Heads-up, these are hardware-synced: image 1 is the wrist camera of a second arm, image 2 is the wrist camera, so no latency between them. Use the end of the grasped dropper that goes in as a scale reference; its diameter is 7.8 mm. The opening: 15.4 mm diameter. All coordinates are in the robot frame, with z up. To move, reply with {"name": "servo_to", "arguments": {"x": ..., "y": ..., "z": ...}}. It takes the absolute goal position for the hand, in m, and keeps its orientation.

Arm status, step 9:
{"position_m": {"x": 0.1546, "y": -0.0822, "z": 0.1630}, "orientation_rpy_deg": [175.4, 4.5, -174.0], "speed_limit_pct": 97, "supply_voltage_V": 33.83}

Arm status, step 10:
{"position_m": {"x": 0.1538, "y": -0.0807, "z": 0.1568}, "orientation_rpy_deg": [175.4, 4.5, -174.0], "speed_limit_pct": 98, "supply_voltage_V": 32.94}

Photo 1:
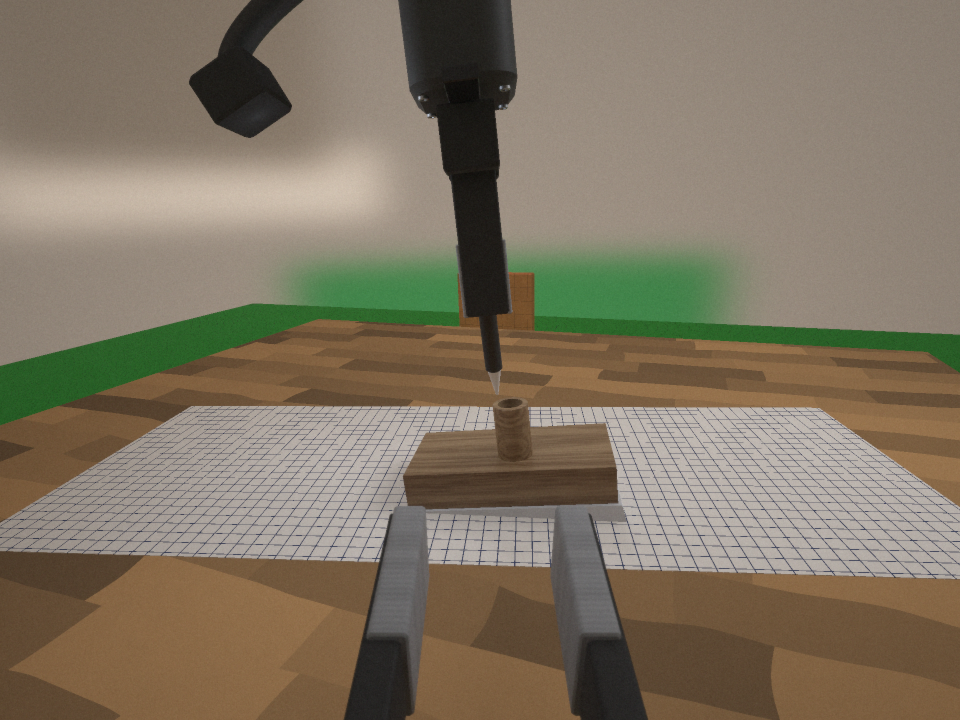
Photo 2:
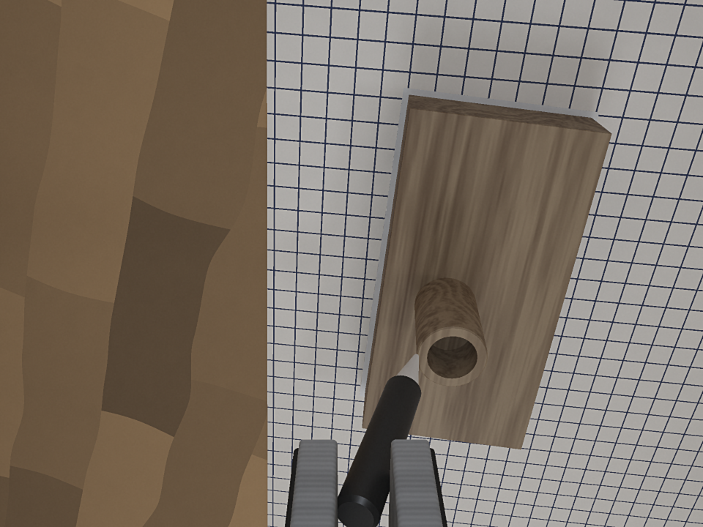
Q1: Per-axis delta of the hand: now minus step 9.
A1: {"x": -0.0008, "y": 0.0015, "z": -0.0062}

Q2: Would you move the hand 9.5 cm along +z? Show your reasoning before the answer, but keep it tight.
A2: Now at {"x": 0.1538, "y": -0.0807, "z": 0.1568}
Move by {"x": 0.0000, "y": 0.0000, "z": 0.0950}
x: 0.1538 + 0.0000 = 0.1538
y: -0.0807 + 0.0000 = -0.0807
z: 0.1568 + 0.0950 = 0.2518
Answer: {"name": "servo_to", "arguments": {"x": 0.1538, "y": -0.0807, "z": 0.2518}}

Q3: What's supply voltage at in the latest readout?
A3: 32.94 V
